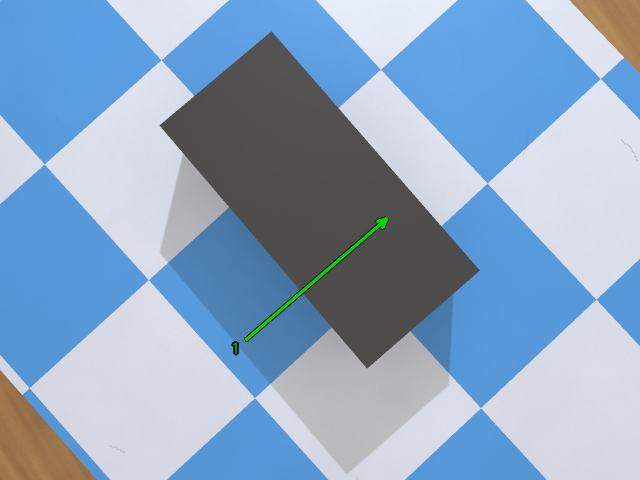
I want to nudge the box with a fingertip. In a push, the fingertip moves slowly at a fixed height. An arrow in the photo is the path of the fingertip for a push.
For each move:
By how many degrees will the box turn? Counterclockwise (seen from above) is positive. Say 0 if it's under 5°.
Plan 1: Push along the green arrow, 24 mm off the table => 35
